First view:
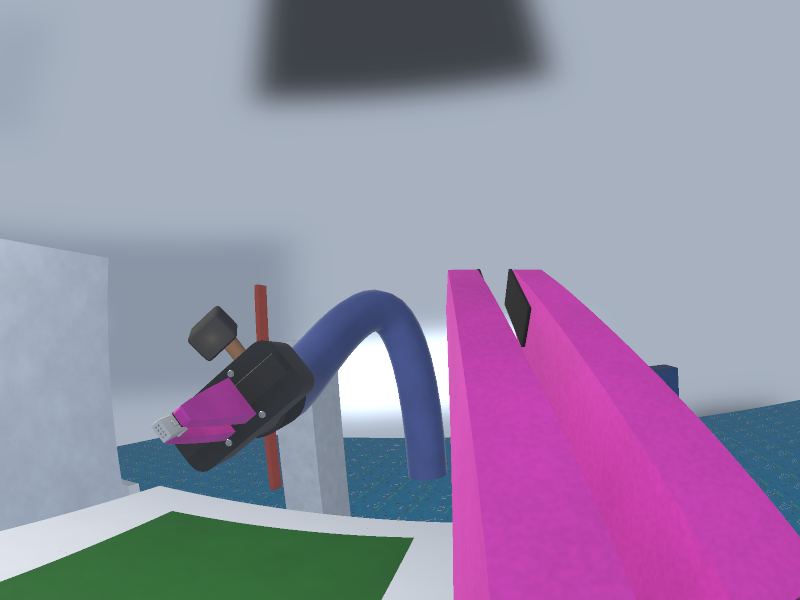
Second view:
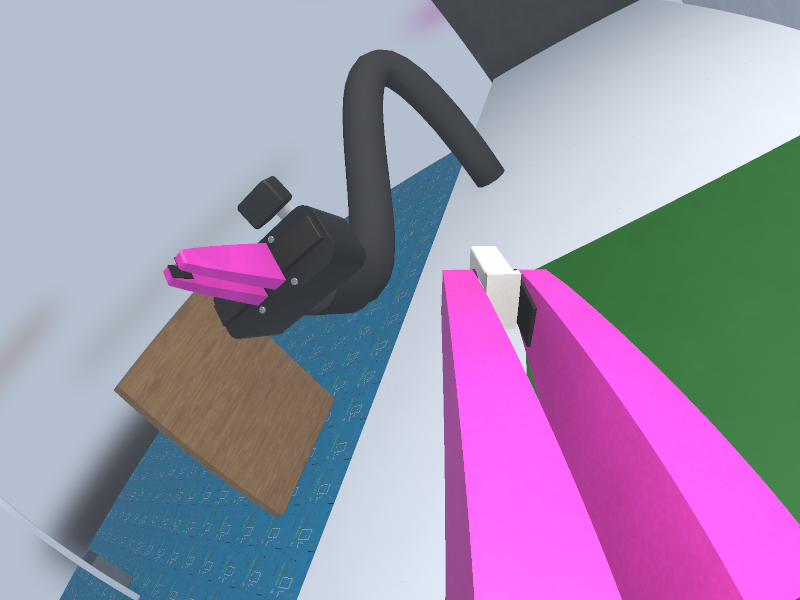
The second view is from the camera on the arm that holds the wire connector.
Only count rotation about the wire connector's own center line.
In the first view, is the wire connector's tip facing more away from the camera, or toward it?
toward

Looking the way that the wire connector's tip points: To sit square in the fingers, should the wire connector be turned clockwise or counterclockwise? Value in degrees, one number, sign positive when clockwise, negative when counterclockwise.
1

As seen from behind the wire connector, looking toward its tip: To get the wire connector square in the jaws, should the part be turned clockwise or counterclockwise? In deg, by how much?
1° clockwise

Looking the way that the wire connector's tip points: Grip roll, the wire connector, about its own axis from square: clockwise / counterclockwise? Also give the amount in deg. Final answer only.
1° counterclockwise
